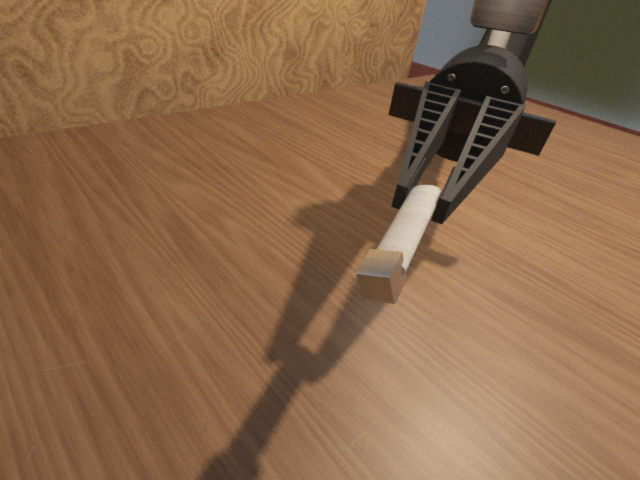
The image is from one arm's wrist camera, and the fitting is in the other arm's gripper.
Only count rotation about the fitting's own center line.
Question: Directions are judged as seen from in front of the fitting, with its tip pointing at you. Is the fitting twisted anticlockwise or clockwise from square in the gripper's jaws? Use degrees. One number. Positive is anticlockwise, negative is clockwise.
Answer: 21
